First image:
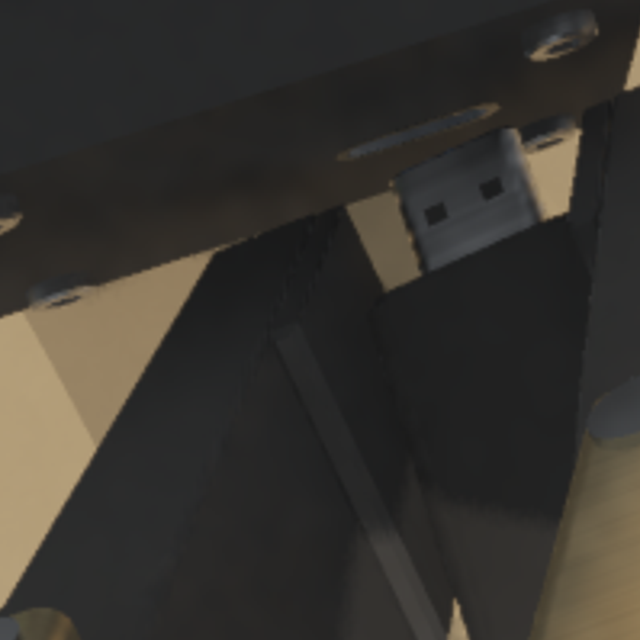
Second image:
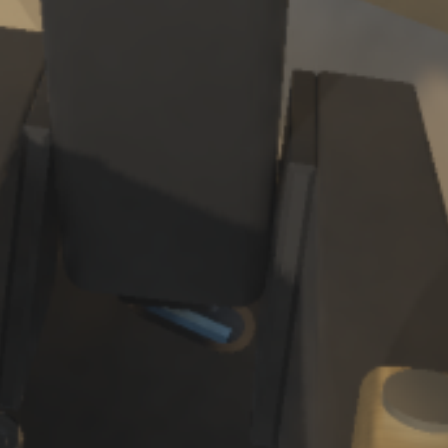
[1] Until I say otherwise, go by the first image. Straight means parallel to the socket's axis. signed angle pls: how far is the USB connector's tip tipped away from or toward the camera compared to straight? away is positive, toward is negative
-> +6.2°
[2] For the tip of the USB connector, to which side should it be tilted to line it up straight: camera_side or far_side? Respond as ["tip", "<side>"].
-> ["tip", "camera_side"]
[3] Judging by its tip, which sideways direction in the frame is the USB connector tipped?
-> Left
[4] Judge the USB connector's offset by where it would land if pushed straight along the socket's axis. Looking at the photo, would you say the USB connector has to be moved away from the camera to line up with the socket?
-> Yes
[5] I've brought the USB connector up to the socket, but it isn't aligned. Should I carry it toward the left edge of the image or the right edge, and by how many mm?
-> The left edge, 2 mm
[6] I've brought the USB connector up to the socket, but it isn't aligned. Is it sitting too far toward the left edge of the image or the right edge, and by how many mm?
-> The right edge, 2 mm
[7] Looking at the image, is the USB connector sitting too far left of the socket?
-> No
